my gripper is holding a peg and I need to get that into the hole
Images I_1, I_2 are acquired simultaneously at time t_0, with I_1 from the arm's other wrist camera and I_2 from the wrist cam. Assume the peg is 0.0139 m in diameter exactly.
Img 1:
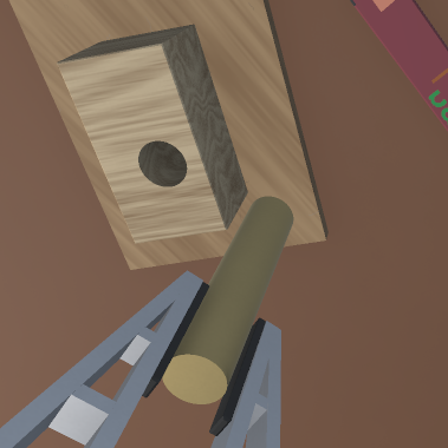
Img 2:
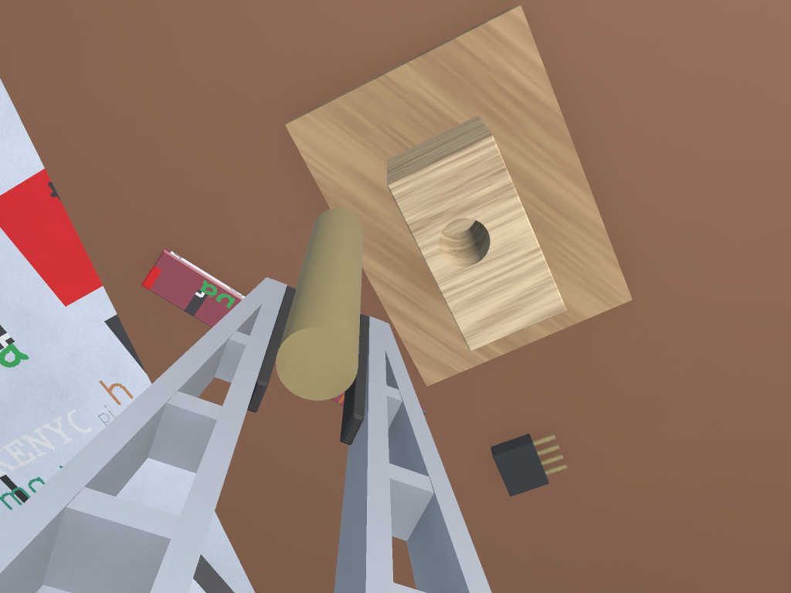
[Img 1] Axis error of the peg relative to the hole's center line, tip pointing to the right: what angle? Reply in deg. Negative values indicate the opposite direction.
2

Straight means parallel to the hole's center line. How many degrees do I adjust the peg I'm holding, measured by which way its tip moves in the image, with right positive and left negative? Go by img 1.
-2°

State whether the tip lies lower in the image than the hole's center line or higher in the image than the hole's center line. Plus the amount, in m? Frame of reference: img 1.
Lower, 0.0149 m

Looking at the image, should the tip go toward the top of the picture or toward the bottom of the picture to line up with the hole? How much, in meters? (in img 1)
Up, 0.0149 m

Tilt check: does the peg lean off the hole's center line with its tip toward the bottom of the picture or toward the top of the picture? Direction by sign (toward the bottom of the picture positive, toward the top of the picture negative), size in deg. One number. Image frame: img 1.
-2
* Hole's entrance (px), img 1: (162, 164)
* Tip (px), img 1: (271, 216)
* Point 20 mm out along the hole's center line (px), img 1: (140, 188)
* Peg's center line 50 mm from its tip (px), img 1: (229, 305)
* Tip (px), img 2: (338, 232)
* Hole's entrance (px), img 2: (464, 242)
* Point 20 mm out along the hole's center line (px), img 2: (472, 268)
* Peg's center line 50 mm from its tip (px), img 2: (327, 300)
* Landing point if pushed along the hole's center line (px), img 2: (339, 226)
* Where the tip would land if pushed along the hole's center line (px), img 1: (274, 209)

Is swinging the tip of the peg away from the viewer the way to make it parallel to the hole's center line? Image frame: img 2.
No

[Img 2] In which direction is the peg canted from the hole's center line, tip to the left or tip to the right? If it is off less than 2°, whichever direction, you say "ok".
ok

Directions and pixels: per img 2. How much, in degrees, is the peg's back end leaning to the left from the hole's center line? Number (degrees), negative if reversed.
-1

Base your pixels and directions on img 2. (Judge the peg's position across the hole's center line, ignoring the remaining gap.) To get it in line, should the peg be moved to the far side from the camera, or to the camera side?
To the far side from the camera, 7.6 mm.
